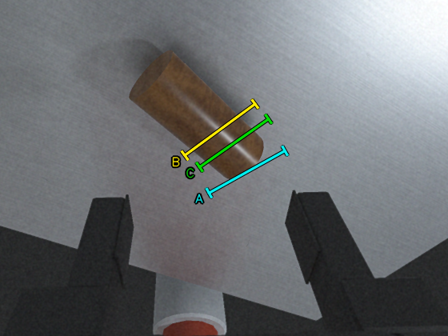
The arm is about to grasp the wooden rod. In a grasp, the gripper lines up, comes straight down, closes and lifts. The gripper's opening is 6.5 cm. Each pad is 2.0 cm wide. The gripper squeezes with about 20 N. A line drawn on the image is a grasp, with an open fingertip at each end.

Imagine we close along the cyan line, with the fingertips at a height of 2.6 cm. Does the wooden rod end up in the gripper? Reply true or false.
false
